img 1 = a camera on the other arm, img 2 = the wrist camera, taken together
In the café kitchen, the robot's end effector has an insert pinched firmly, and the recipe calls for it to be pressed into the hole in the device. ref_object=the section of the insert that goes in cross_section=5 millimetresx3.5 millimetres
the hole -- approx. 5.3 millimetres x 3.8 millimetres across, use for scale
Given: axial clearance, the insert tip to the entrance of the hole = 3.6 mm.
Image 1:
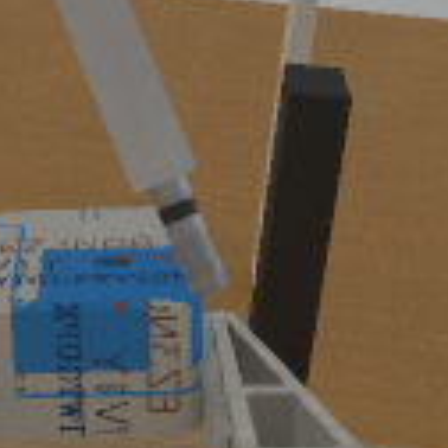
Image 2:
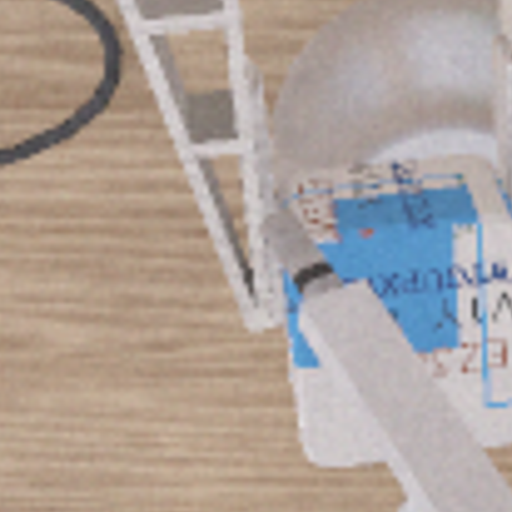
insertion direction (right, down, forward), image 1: [0.05, 0.95, 0.30]
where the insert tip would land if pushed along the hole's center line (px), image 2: (274, 208)
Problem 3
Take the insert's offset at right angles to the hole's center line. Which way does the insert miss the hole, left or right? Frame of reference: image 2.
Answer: left
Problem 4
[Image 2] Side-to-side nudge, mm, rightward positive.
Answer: 10 mm
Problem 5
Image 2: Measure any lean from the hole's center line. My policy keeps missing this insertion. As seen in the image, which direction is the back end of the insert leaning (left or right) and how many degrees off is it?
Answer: Right, 18 degrees
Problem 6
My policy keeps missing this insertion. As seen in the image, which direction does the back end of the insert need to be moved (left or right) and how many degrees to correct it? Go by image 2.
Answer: Left, 18 degrees
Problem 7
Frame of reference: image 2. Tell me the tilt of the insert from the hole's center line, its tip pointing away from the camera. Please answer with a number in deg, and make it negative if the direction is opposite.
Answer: -24
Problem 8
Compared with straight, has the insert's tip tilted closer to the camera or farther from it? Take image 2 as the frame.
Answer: Closer to the camera.
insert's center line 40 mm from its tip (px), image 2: (435, 457)
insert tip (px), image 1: (210, 291)
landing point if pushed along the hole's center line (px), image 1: (211, 316)
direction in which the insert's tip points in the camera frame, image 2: [-0.50, -0.66, 0.56]
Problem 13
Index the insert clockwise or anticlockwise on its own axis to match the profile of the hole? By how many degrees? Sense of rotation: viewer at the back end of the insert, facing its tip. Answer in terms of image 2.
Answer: Unclear from this view: probably between 6 degrees clockwise and 30 degrees anticlockwise. A closer look or another angle would help.
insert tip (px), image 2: (276, 221)
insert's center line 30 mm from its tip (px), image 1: (121, 71)
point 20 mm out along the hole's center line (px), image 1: (106, 125)
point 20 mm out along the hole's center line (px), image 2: (404, 407)
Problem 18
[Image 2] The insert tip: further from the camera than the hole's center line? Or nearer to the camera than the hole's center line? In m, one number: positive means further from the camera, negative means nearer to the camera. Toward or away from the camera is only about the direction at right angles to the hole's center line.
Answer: -0.020
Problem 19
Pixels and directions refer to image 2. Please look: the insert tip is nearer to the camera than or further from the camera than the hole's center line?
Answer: nearer
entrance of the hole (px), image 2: (383, 325)
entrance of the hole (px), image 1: (111, 261)
